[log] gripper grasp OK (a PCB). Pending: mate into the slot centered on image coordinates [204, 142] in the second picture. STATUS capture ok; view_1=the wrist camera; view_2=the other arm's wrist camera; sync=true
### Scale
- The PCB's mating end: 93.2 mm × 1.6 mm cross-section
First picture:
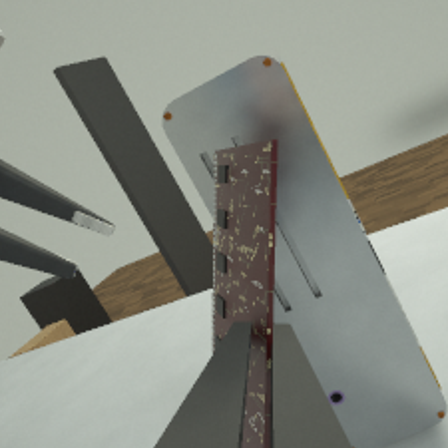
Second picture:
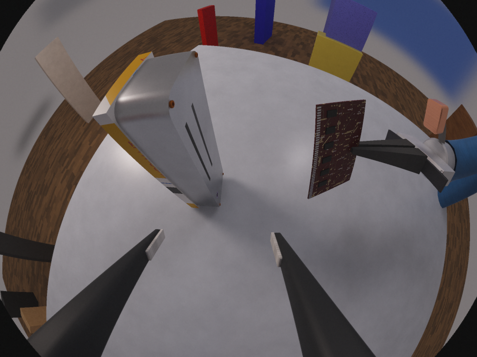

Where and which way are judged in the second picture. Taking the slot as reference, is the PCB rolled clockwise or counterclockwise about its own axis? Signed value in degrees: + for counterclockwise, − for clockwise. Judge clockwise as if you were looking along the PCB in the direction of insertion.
-30
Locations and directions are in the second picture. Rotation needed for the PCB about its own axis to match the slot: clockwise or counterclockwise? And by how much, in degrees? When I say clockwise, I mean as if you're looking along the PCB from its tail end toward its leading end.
counterclockwise, 30 degrees
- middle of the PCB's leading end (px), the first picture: (214,286)
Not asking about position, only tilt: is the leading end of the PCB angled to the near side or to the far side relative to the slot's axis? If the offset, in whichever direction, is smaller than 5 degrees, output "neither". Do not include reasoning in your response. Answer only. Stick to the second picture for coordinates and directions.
near side
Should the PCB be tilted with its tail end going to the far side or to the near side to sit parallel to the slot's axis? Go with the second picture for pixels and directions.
near side
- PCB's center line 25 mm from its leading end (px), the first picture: (232,301)
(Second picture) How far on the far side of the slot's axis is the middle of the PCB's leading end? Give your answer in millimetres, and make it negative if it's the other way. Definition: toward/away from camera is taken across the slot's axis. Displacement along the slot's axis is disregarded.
-18.6
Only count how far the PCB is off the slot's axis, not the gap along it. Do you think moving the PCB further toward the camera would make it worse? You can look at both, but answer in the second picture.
Yes
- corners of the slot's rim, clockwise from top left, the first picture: (231,138), (238,134), (322,295), (315,298)
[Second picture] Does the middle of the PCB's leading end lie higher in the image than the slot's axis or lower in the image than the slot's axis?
lower
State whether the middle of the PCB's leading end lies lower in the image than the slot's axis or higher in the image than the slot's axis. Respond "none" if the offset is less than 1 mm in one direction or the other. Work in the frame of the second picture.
lower
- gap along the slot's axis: 94.2 mm
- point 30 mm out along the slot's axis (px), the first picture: (278,236)
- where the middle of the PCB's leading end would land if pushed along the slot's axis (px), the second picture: (198,154)
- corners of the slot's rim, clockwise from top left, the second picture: (192,102), (212,163), (211,166), (191,106)
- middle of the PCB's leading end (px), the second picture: (313,160)
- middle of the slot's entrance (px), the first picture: (278,220)
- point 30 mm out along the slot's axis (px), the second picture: (237,143)
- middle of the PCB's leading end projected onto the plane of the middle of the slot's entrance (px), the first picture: (237,218)
